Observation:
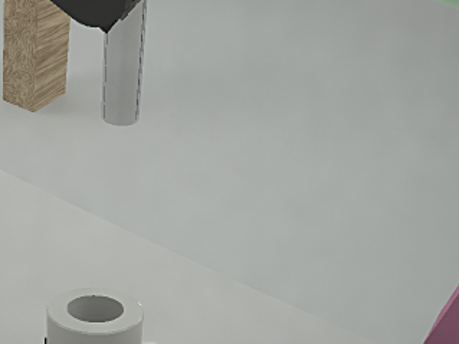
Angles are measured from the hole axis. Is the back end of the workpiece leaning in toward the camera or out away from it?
toward
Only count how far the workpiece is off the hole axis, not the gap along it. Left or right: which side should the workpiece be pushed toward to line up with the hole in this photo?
left
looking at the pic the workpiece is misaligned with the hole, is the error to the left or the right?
to the right
